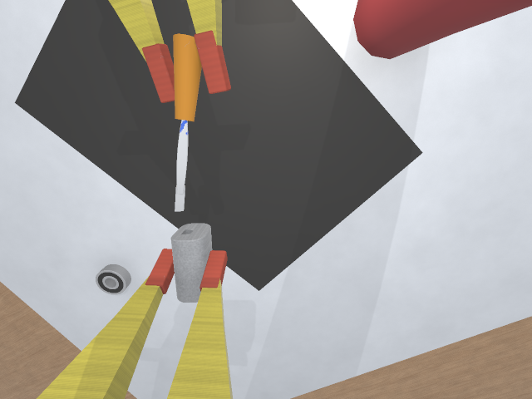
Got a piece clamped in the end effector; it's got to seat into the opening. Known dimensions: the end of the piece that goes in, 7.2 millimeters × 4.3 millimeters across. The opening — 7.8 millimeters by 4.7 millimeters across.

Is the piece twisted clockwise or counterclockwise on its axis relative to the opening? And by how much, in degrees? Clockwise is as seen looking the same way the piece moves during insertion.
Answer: Hard to tell from this view: probably between 2 degrees counterclockwise and 34 degrees counterclockwise. A closer look or another angle would help.

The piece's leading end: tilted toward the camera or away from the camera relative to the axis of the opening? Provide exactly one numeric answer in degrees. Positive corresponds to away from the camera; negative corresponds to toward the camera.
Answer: +3

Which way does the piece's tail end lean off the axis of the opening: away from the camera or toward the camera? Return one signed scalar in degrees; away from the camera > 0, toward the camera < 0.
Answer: -3

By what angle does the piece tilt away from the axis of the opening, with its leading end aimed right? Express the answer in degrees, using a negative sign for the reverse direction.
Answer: -8

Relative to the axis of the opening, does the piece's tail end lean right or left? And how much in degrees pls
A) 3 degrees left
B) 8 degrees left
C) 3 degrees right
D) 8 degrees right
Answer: D

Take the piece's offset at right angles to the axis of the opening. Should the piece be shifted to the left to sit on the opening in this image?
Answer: No

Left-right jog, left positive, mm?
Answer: -2.9 mm

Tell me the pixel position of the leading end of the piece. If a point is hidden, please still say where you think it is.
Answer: (179, 209)

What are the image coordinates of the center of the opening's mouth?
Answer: (187, 231)

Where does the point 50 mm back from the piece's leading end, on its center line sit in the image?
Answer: (185, 108)

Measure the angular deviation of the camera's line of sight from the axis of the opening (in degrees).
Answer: 69 degrees

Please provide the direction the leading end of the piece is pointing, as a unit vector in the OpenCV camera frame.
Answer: [-0.14, 0.96, 0.25]

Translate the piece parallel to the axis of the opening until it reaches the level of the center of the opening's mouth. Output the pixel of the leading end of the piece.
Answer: (181, 230)

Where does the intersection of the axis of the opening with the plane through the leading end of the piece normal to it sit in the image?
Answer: (185, 210)
